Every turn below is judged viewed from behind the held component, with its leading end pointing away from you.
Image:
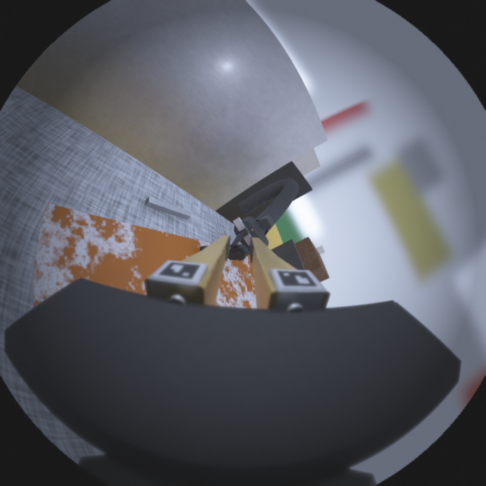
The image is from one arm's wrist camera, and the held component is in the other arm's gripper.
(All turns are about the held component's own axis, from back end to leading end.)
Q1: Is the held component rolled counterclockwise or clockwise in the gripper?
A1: Counterclockwise
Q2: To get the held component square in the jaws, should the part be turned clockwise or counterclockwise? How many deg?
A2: Clockwise, 15°
